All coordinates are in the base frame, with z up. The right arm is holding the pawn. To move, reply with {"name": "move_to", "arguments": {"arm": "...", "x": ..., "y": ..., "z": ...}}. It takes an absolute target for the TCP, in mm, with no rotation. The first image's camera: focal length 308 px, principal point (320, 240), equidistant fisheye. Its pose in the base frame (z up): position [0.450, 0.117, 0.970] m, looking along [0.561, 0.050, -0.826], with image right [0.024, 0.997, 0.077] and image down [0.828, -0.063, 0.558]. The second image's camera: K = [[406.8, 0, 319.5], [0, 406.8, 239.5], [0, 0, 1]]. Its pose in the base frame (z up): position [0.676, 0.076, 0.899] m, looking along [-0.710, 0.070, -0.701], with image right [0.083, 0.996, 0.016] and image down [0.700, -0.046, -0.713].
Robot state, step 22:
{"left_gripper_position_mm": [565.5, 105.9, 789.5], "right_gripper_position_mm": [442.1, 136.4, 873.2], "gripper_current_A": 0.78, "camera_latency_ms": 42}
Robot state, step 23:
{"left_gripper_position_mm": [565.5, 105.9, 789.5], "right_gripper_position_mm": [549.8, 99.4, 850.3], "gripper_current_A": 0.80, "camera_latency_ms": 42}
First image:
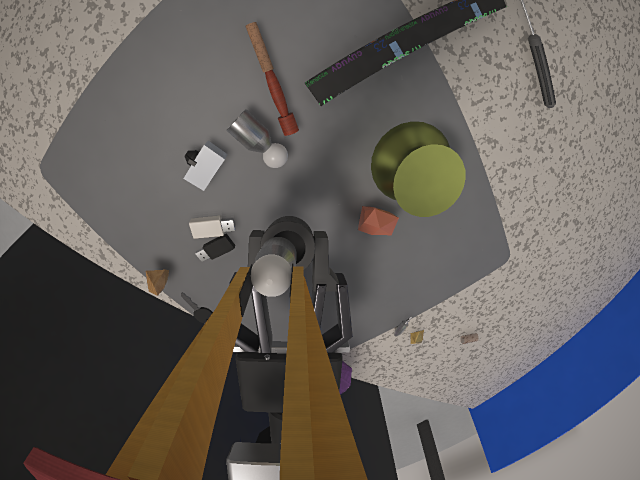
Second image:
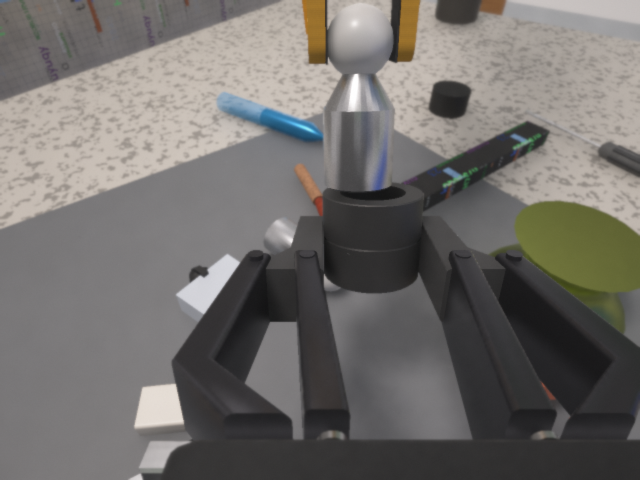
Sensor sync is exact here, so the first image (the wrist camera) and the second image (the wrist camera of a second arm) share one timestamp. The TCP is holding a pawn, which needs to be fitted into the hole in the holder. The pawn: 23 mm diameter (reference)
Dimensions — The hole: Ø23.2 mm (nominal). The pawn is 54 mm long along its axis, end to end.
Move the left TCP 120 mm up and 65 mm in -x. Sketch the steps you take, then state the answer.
Now at [565.5, 105.9, 789.5]
Move by [-65.0, 0.0, 120.0]
x: 565.5 - 65.0 = 500.5
y: 105.9 + 0.0 = 105.9
z: 789.5 + 120.0 = 909.5
=> {"name": "move_to", "arguments": {"arm": "left", "x": 500.5, "y": 105.9, "z": 909.5}}

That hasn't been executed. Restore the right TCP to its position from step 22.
{"name": "move_to", "arguments": {"arm": "right", "x": 442.1, "y": 136.4, "z": 873.2}}
